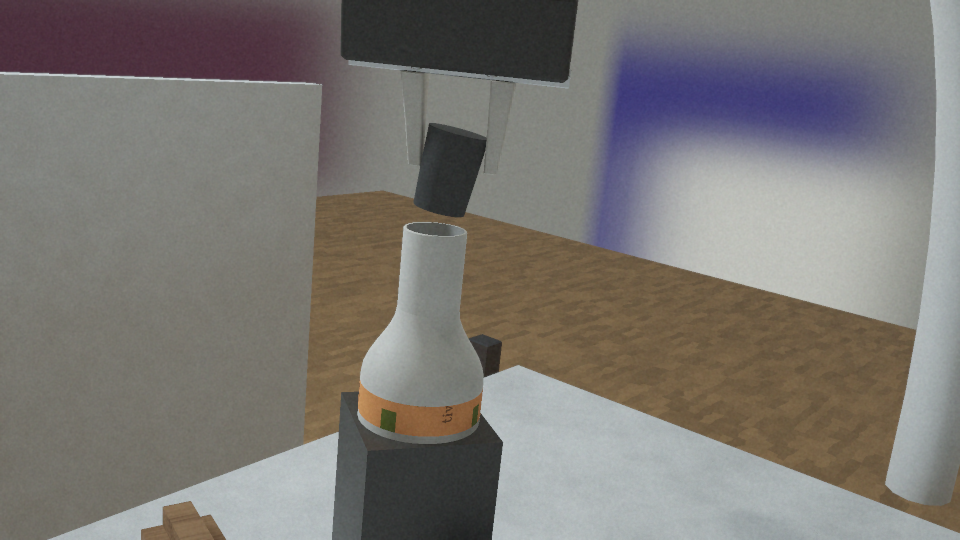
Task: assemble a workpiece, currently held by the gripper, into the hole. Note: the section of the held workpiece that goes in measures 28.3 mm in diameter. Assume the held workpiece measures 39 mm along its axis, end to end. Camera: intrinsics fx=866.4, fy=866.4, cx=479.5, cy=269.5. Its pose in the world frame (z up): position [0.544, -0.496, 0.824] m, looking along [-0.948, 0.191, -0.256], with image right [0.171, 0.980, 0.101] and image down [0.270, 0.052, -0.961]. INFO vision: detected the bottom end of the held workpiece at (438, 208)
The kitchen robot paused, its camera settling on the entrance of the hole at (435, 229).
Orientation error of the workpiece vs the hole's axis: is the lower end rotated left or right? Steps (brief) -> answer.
Lower end at (438, 208)
30 mm back along its center line: (454, 150)
If it were straight, that would be at (444, 148)
The difference has a component of 9.9 px right
At about 2.06 px/mm, that's 9.9 / 2.06 = 4.8 mm
Its upper end leans asin(4.8 / 30) = 9° that way, so its lower end points left
Answer: Left
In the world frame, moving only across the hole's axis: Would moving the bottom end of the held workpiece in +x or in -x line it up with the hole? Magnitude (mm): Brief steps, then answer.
Move right ≈ -0.7 mm, along [0.14, 0.99, 0.00]
Move away from the camera ≈ -5.1 mm, along [-0.99, 0.14, 0.00]
x: -0.7 × 0.14 + -5.1 × -0.99 = 5.0 mm
Answer: +x, 5.0 mm
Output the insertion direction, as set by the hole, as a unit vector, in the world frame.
[0.00, 0.00, -1.00]
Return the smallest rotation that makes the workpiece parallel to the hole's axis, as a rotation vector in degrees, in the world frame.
[9, -2, 0]
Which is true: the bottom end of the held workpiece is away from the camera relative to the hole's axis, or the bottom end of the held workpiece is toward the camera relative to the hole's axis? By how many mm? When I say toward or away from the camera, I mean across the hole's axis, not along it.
Hard to tell from this view: probably between 0.0 mm and 10.0 mm away. A closer look or another angle would help.
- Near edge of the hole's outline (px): (434, 235)
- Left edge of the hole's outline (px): (406, 226)
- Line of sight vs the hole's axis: 78 degrees
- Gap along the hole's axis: 9.2 mm
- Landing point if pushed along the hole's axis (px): (437, 226)
